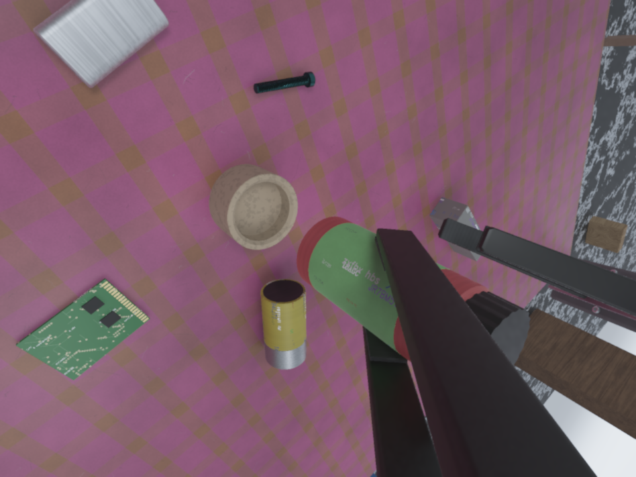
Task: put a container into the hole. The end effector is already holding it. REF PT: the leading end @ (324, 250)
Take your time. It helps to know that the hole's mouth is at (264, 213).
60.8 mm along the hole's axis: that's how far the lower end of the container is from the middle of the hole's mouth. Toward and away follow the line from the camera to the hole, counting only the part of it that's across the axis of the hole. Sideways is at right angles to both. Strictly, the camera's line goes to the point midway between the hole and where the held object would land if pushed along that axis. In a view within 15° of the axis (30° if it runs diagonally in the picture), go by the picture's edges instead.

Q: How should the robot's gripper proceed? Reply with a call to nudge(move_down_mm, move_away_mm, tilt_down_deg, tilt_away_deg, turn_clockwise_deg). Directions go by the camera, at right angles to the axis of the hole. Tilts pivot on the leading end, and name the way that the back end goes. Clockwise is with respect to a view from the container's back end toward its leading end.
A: nudge(0.0, 0.4, 0, 0, 0)

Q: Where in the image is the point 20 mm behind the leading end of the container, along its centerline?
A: (351, 266)

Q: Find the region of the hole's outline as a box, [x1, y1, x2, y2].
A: [236, 182, 291, 242]

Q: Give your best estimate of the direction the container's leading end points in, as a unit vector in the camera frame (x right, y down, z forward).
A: [-0.59, -0.35, 0.73]

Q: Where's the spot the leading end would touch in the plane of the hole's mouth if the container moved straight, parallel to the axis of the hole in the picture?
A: (264, 212)

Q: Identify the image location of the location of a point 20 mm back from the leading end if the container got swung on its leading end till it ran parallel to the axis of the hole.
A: (351, 266)
